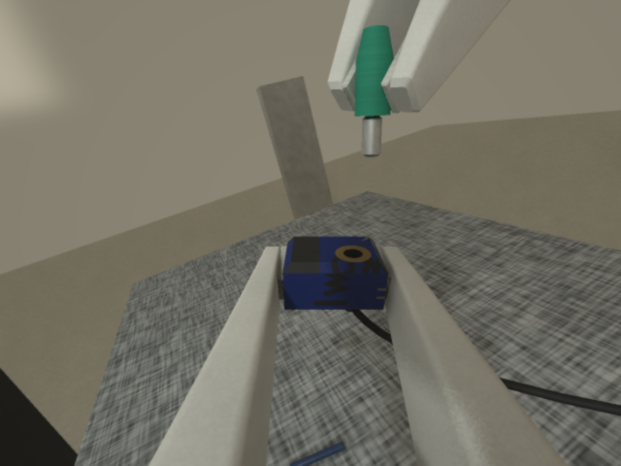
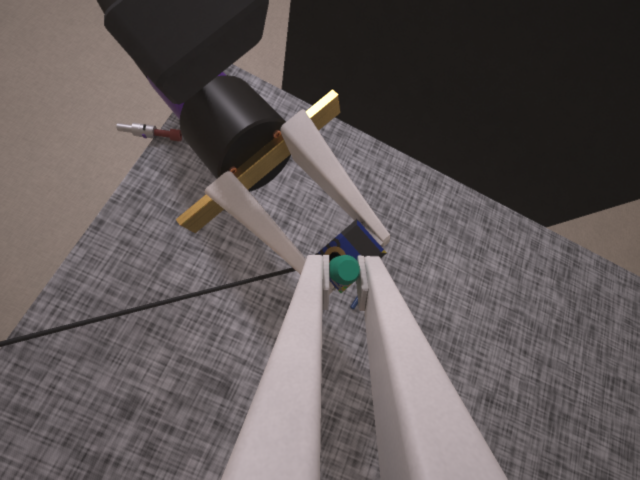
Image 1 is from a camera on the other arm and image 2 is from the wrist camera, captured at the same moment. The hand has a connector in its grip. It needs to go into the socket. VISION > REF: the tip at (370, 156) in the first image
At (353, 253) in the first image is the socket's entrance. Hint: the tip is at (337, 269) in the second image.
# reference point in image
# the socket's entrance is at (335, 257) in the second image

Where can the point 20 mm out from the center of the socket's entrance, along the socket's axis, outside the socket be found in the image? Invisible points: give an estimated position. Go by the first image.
(357, 193)
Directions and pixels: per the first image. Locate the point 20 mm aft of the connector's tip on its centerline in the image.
(373, 79)
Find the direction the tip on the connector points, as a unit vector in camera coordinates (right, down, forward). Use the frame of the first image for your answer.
[0.04, 0.93, 0.37]
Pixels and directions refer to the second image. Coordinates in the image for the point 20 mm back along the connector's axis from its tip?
(343, 269)
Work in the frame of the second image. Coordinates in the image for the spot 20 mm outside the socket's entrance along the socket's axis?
(337, 256)
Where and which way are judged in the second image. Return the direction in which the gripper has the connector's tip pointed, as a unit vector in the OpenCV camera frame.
[-0.05, 0.09, 1.00]
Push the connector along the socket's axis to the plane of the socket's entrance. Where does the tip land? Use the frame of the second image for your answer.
(334, 269)
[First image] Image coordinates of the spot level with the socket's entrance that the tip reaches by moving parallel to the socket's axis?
(363, 247)
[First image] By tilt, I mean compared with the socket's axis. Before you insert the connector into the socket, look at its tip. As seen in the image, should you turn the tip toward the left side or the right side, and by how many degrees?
The left side, 2 degrees
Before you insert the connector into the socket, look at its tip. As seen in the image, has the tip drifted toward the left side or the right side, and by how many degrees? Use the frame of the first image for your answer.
The right side, 2 degrees
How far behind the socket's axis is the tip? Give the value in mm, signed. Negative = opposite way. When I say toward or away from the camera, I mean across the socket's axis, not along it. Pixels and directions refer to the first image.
4.8
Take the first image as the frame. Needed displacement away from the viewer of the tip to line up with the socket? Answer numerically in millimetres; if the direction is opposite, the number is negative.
-4.8
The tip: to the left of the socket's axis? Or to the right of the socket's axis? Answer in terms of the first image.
Right
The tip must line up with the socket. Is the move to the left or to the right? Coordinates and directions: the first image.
Left
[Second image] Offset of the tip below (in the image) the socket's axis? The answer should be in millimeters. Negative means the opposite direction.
5.7
